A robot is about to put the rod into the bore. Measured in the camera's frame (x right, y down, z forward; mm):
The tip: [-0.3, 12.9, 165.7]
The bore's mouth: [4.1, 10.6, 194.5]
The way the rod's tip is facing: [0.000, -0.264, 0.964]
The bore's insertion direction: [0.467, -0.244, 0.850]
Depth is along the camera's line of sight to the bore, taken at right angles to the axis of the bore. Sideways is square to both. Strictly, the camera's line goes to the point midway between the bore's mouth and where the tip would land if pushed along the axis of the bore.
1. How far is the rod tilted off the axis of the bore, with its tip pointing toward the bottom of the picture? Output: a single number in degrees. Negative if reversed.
-16
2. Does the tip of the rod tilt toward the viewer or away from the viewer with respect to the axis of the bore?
away
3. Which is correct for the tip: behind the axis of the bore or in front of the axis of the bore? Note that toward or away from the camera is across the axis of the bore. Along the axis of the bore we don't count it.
in front
